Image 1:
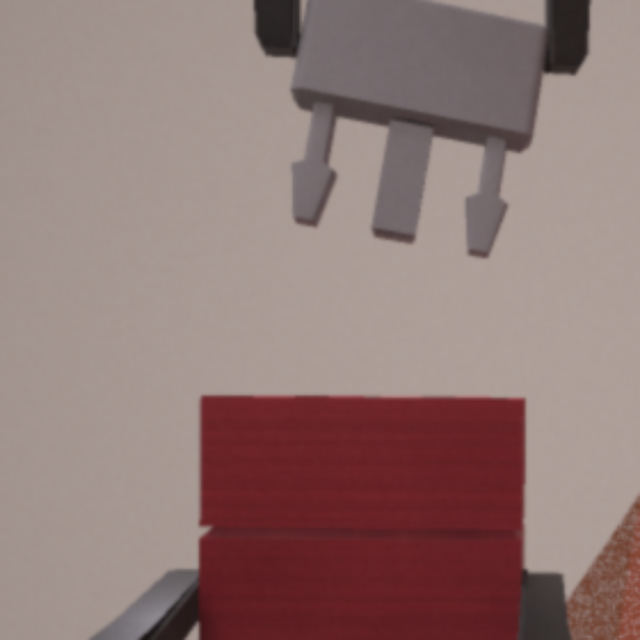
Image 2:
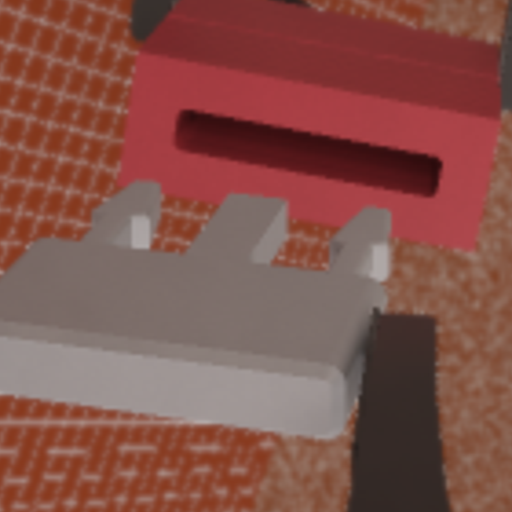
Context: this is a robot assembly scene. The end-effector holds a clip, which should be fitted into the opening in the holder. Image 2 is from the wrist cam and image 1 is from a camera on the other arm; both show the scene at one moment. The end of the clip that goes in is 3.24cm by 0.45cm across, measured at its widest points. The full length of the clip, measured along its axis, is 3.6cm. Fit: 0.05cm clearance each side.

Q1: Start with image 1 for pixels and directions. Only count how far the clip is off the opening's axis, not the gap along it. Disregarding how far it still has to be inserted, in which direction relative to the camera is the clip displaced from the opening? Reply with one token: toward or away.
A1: toward
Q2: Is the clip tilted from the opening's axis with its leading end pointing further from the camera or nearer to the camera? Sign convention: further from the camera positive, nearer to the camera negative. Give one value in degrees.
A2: -4.3
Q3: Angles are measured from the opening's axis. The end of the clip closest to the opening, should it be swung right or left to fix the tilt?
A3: It should be swung right.
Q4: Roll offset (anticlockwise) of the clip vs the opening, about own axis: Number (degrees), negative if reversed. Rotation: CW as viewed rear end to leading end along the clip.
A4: +8.0
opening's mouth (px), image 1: [372, 396]
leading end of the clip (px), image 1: [392, 238]
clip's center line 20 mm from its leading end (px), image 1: [415, 110]
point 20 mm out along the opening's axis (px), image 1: [374, 263]
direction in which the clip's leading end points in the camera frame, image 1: [-0.15, 0.98, -0.10]
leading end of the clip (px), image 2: [260, 213]
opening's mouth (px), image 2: [307, 153]
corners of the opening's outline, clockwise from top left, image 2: [178, 107], [444, 157], [435, 199], [171, 149]
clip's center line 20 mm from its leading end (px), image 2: [200, 297]
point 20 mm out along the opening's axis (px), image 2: [289, 210]
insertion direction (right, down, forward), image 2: [0.02, -0.24, 0.97]
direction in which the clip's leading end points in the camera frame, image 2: [0.18, -0.31, 0.93]
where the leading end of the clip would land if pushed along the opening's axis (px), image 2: [285, 145]
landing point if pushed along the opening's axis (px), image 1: [391, 396]
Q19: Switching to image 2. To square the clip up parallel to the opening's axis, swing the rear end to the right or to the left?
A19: right
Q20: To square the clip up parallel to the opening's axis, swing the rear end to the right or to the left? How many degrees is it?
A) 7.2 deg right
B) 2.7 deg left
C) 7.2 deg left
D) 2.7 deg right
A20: A
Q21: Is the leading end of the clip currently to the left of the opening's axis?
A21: yes
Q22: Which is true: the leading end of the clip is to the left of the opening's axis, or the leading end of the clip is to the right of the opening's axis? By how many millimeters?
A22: 3 mm left
